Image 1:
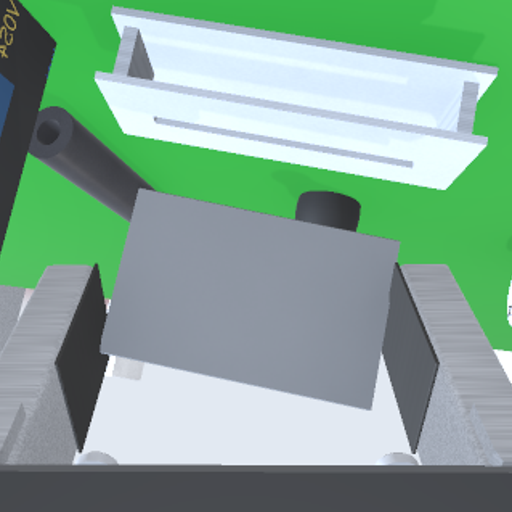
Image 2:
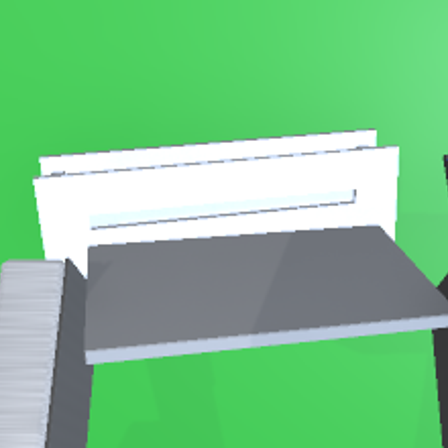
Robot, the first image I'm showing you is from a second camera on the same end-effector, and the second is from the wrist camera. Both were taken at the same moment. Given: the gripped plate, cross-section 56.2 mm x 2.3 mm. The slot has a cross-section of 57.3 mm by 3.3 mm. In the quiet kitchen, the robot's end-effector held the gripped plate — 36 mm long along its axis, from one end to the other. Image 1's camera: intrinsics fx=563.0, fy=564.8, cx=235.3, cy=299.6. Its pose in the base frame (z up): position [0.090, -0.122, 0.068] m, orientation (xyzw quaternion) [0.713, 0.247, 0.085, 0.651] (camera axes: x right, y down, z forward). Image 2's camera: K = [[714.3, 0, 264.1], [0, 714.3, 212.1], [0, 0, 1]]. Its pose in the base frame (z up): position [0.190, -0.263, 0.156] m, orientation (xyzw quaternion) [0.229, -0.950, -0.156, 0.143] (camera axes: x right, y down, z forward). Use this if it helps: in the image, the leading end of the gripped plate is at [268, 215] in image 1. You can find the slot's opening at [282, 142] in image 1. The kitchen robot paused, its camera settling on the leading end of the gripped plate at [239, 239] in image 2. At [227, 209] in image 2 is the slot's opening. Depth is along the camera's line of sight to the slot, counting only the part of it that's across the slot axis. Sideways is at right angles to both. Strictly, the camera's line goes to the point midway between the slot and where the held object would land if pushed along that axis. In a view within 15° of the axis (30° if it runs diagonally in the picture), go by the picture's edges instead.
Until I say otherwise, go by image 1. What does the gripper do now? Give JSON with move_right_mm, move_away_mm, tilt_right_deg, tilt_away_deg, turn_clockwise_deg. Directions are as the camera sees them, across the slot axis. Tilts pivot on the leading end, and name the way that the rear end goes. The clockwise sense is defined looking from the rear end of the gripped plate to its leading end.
{"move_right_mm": -0.2, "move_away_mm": -0.1, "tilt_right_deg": 0, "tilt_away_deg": 1, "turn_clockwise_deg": -2}
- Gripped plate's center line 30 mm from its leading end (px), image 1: [239, 354]
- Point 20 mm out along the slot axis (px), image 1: [264, 230]
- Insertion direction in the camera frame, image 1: [0.20, -0.97, 0.14]
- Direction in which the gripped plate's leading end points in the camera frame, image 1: [0.21, -0.97, 0.15]
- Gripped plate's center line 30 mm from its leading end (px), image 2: [273, 318]
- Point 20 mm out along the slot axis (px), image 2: [243, 247]
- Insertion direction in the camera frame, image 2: [-0.20, -0.36, 0.91]
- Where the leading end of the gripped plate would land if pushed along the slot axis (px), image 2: [226, 208]
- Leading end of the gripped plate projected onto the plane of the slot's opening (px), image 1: [283, 142]
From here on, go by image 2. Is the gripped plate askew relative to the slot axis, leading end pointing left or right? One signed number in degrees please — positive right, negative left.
0
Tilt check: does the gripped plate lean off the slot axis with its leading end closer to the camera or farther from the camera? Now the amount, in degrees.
Closer, 1°
